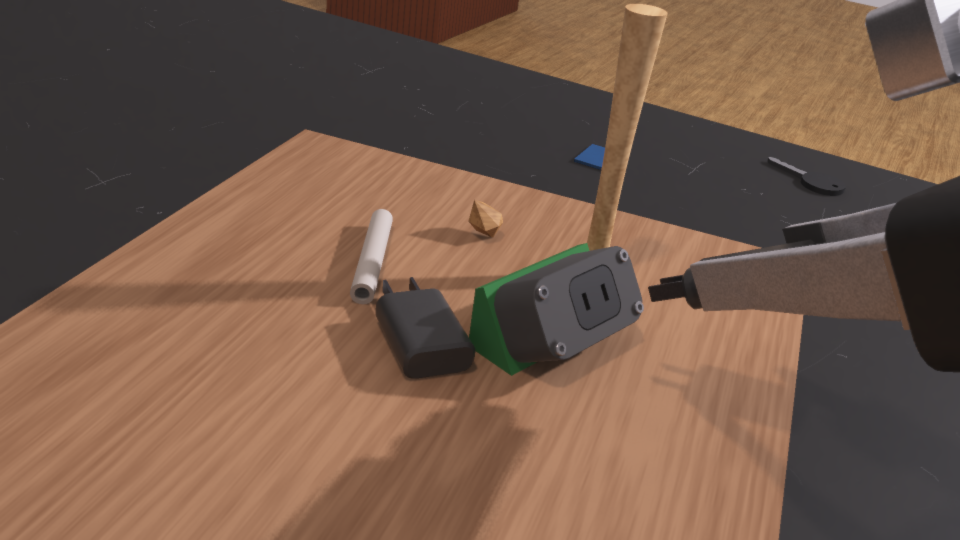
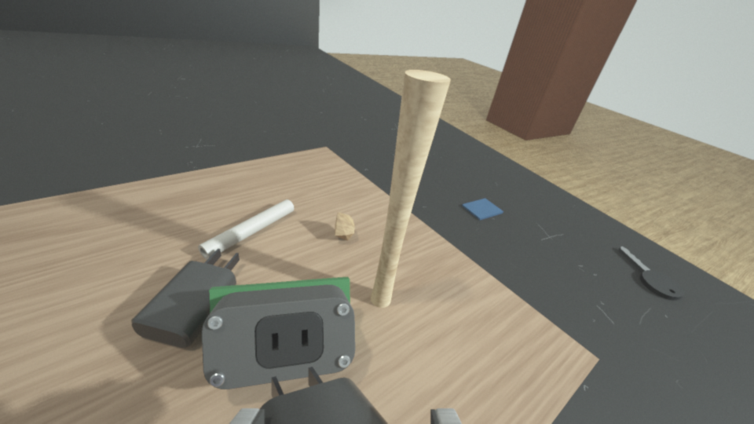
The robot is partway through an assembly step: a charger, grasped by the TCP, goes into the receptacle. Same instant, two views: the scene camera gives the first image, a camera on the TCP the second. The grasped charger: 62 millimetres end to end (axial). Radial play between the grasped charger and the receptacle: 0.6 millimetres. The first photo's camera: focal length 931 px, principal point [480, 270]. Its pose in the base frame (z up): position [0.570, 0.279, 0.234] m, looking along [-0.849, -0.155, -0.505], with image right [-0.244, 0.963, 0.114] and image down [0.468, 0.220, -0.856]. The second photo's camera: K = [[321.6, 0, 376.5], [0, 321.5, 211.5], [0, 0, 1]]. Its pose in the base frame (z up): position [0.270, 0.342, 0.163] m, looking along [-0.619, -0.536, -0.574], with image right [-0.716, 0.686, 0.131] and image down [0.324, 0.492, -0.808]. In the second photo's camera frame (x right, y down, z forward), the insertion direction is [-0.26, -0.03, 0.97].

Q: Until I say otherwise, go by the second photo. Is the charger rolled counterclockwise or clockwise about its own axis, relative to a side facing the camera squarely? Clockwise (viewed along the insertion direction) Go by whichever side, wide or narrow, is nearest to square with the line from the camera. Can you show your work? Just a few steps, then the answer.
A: Across its tip, its midline runs from [271, 385] to [312, 374]
Square to the camera, that would run from [273, 393] to [310, 367]
So it's rolled about 24° clockwise
So: Clockwise
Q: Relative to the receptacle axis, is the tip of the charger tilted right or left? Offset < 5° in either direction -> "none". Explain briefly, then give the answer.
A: Tip at [292, 380]
20 mm back along its center line: [310, 415]
If it were straight, that would be at [292, 417]
The difference has a component of 18.5 px right
At about 3.58 px/mm, that's 18.5 / 3.58 = 5.2 mm
Its back end leans asin(5.2 / 20) = 15° that way, so its tip points left
So: Left
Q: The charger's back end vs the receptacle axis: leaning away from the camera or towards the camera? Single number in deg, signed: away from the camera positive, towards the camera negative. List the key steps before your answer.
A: Tip at [292, 380]
20 mm back along its center line: [310, 415]
If it were straight, that would be at [292, 417]
The difference has a component of 2.1 px away from the camera
At about 3.37 px/mm, that's 2.1 / 3.37 = 0.6 mm
Its back end leans asin(0.6 / 20) = 2° that way, so its tip points towards the camera
So: 2
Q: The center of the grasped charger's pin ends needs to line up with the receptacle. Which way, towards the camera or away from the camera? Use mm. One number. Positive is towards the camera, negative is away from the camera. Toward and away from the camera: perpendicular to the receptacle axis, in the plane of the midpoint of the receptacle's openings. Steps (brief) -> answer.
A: The second photo: tip at [292, 380], receptacle at [290, 339]
The first photo: tip at [655, 290], receptacle at [595, 297]
Let g be the gap along the axis, d the offset away from the second photo's camera, and s the offset to the right in the second photo
s ≈ 0.9 mm
In the second photo it looks 13.1 mm out along the axis: 0.39 g + 0.92 d - 0.01 s = 13.1
In the first photo it looks 24.1 mm out along the axis: 0.74 g + 0.13 d + 0.66 s = 24.1
Solving: g = 31.6 mm, d = 0.8 mm
So: 0.8
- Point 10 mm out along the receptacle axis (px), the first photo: [613, 294]
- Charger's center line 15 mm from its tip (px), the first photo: [691, 284]
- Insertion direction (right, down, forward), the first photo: [-0.64, 0.13, 0.75]
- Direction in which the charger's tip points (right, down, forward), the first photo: [-0.81, 0.16, 0.56]
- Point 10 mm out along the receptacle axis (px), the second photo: [290, 350]
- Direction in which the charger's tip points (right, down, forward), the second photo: [-0.50, -0.06, 0.87]
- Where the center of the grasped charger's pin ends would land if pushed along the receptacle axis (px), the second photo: [292, 341]
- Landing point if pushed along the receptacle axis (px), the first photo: [597, 298]
